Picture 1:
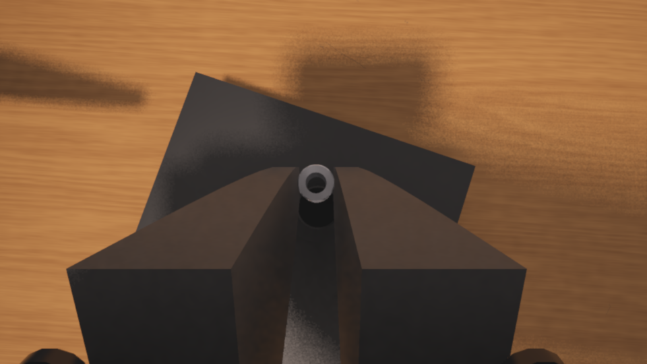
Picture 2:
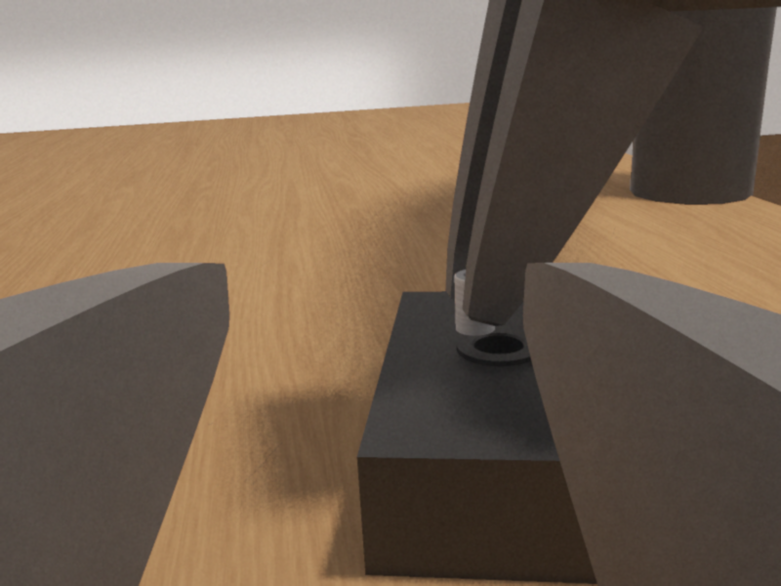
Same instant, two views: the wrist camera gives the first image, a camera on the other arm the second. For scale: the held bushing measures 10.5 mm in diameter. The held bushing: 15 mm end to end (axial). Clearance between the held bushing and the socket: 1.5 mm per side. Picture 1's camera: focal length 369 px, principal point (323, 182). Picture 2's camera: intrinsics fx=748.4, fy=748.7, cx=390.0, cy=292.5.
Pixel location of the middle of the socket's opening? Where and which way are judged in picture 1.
(318, 207)

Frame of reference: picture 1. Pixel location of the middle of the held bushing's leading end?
(316, 186)

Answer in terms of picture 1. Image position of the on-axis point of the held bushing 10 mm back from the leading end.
(316, 184)

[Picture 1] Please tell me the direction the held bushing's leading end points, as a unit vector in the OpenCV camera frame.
[-0.01, 0.07, 1.00]

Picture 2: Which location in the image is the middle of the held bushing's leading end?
(475, 327)

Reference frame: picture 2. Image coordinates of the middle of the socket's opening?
(498, 343)

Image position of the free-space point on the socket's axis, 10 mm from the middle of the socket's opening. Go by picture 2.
(498, 308)

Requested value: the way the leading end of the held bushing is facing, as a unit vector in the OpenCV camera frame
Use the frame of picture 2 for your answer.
[0.05, 0.94, 0.33]

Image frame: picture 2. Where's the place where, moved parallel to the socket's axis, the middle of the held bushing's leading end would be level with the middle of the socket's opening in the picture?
(475, 347)

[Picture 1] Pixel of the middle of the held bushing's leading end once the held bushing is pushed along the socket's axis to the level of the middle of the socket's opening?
(316, 187)

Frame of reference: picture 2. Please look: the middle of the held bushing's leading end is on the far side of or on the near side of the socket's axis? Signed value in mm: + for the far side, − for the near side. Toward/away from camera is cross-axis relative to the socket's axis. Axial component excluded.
-3

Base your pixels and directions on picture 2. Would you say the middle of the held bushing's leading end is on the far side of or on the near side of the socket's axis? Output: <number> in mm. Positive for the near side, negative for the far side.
3

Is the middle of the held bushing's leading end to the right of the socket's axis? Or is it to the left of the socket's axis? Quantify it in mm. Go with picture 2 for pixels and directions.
6 mm left

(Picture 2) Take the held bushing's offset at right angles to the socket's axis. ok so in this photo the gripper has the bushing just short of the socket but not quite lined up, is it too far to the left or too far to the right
too far to the left

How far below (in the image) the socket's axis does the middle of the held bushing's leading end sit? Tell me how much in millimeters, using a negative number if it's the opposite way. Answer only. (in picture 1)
-7

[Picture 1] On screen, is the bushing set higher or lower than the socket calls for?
higher
